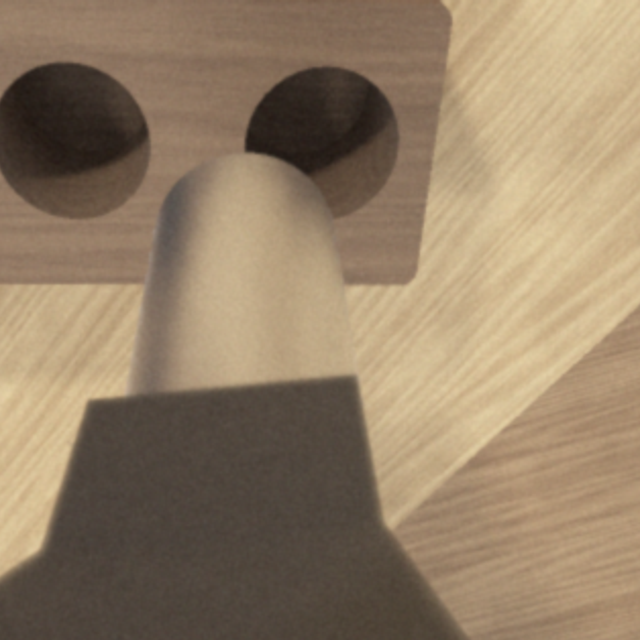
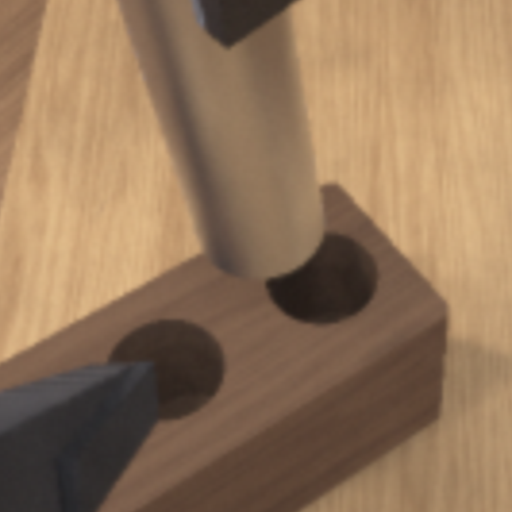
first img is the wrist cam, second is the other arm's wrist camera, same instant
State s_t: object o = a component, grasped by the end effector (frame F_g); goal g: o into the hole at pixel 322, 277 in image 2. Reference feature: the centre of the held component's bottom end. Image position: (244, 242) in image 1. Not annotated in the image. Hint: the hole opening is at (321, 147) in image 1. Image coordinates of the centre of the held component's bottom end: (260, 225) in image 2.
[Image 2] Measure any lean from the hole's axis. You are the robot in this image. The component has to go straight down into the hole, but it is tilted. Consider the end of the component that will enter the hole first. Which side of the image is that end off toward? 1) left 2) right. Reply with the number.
2

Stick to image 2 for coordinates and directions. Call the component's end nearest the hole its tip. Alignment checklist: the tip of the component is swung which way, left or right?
right

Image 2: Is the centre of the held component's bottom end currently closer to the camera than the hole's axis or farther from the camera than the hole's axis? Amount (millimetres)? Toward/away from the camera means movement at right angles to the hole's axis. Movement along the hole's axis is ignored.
closer, 9.3 mm
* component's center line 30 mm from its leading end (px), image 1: (244, 343)
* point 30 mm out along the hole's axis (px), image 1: (343, 215)
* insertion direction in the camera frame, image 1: [-0.05, -0.61, 0.79]
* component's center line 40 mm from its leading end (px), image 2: (228, 92)
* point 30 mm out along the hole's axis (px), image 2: (314, 198)
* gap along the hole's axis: 34.5 mm
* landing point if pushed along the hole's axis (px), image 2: (275, 315)
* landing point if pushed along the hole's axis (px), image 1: (234, 161)
